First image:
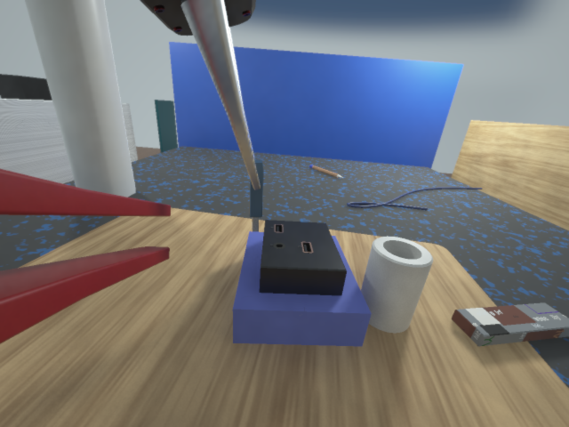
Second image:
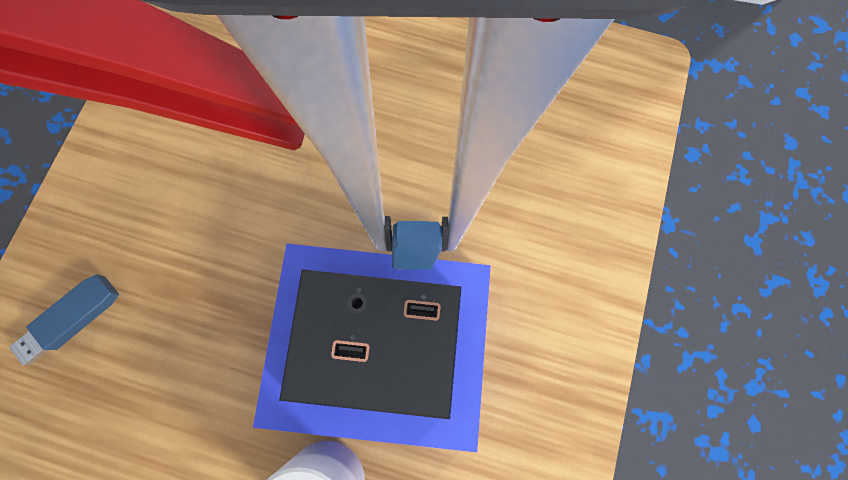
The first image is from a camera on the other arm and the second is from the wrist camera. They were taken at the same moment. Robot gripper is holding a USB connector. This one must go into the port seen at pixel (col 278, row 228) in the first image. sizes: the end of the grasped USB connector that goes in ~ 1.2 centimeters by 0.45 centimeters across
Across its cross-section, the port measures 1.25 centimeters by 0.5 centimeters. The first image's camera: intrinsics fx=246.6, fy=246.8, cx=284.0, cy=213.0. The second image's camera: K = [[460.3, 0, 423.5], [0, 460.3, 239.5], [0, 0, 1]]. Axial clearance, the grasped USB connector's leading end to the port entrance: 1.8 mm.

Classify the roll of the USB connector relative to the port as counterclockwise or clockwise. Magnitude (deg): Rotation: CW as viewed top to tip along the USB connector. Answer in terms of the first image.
Counterclockwise, 6°
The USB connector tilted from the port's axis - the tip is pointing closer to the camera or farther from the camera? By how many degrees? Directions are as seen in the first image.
Closer, 3°
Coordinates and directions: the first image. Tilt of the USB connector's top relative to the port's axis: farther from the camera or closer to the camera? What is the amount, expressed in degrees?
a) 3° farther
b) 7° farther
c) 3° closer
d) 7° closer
a
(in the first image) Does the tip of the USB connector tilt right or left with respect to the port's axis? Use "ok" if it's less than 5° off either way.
ok
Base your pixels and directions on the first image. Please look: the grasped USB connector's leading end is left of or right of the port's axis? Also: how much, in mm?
Left, 18.1 mm
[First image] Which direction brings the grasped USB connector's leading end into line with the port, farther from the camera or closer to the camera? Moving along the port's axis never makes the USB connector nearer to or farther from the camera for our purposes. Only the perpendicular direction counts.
Farther
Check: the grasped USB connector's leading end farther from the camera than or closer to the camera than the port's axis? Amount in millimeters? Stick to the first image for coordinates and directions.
Closer, 6.4 mm
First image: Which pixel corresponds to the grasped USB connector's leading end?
(255, 228)
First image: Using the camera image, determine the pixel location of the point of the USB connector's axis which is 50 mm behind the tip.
(256, 161)
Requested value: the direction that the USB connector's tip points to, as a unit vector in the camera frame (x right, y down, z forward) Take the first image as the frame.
[-0.06, 0.94, 0.34]
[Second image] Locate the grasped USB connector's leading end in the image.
(411, 264)
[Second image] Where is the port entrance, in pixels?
(422, 310)
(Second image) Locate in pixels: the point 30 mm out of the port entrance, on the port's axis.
(423, 302)
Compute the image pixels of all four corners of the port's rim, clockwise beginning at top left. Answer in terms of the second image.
(407, 302), (438, 305), (436, 318), (406, 314)
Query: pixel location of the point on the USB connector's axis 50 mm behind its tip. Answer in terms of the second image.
(418, 232)
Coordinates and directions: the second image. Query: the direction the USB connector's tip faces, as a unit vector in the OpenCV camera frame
[-0.07, 0.24, 0.97]
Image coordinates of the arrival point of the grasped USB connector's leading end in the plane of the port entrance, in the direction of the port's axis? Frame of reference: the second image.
(411, 265)
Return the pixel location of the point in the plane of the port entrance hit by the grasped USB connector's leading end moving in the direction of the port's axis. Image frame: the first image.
(255, 230)
